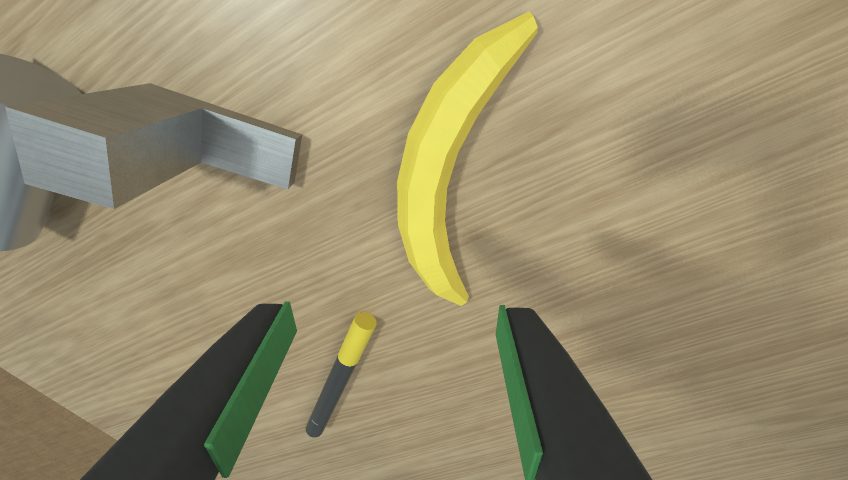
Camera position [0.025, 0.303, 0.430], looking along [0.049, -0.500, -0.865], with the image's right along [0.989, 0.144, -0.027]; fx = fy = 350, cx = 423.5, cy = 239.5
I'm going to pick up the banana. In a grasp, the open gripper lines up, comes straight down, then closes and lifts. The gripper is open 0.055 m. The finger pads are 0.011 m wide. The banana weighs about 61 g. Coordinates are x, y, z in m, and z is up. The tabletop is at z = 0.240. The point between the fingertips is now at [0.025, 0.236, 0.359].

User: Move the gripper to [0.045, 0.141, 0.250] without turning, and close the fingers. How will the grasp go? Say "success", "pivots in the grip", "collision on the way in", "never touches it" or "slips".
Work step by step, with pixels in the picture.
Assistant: Open fingertips: [384, 314] and [466, 315]
Their height above the table: 0.010 m
Way in: clear.
Between the pads: nothing. They close 0.005 m to the side of it.
Answer: never touches it

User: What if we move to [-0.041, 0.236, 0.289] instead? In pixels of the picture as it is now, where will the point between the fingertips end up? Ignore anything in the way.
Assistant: [260, 186]

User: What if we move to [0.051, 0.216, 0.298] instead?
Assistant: [460, 264]

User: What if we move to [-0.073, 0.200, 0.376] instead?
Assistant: [4, 416]

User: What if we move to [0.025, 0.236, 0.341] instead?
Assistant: [400, 278]
